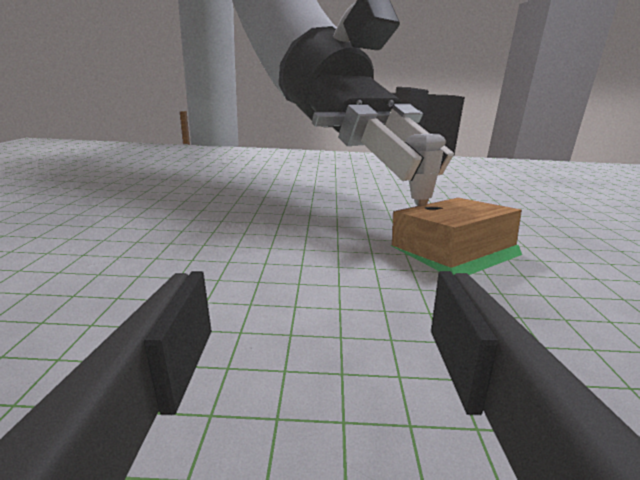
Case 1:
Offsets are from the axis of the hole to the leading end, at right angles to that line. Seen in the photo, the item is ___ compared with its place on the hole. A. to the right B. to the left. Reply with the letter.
B
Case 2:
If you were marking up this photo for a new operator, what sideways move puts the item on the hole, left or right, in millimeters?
Right, 9.1 mm
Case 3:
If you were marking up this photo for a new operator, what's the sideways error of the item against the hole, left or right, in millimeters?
Left, 9.1 mm
